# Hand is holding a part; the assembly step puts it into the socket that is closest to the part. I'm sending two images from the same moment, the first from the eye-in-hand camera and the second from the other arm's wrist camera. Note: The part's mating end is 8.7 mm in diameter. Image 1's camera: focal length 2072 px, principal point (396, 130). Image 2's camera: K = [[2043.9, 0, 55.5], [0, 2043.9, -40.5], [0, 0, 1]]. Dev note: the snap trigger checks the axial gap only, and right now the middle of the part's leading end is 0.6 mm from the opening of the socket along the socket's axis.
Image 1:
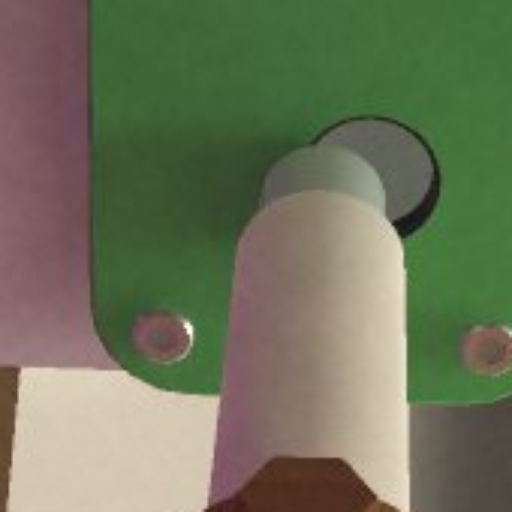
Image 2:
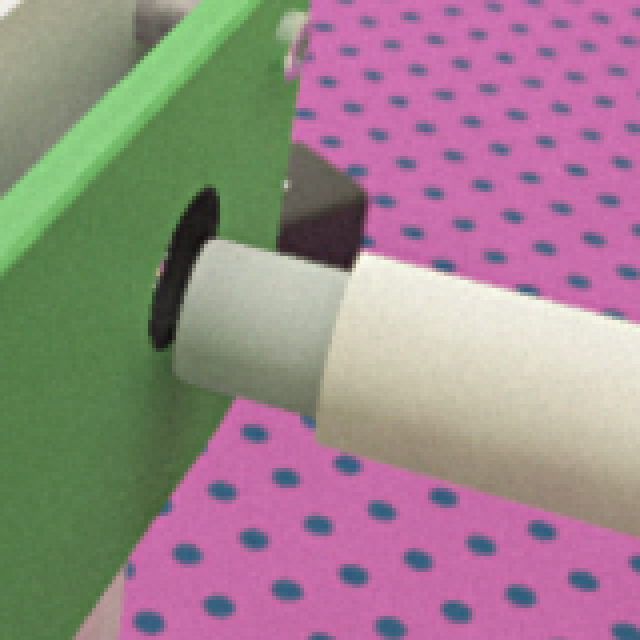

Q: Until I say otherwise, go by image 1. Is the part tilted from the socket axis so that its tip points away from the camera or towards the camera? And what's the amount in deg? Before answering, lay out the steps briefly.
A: If it were straight, the part would be seen about 24° from end-on
It's seen about 30° from end-on
Its tail end leans 30 - 24 = 6° away from the camera, so its tip points towards the camera
=> 6 degrees towards
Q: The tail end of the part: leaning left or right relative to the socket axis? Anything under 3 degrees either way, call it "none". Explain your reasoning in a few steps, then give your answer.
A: Tip at (323, 196)
30 mm back along its center line: (311, 456)
If it were straight, that would be at (308, 409)
The difference has a component of 4.7 px right
At about 17.43 px/mm, that's 4.7 / 17.43 = 0.3 mm
Its tail end leans asin(0.3 / 30) = 1° that way, so its tip points left
=> none
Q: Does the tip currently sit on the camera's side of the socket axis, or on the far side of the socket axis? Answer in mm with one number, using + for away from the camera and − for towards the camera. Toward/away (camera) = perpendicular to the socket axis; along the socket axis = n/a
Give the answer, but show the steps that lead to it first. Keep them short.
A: Image 1: tip at (323, 196), socket at (369, 182)
Image 2: tip at (195, 308), socket at (185, 268)
Let g be the gap along the axis, d the offset away from image 1's camera, and s the offset to the right in image 1
s ≈ -3.2 mm
In image 1 it looks 1.1 mm out along the axis: 0.4 g + 0.92 d + 0.03 s = 1.1
In image 2 it looks 1.3 mm out along the axis: 0.96 g + 0.22 d - 0.16 s = 1.3
Solving: g = 0.6 mm, d = 1.0 mm
=> +1.0
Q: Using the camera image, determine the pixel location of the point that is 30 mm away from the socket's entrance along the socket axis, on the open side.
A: (365, 391)
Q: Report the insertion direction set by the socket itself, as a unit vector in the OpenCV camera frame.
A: [0.00, -0.38, 0.93]
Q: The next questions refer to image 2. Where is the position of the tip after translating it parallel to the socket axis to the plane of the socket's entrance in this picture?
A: (186, 304)
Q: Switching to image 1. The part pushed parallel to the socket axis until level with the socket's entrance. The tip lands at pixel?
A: (323, 193)
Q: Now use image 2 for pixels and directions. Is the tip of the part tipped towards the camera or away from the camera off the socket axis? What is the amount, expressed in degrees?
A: 5 degrees towards
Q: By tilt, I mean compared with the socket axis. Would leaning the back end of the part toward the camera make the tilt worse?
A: No
